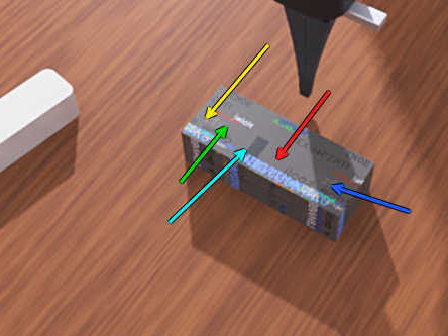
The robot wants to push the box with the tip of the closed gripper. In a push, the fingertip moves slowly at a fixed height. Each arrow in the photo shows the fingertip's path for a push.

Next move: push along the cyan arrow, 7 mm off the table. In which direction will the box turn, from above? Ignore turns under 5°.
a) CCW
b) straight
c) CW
c
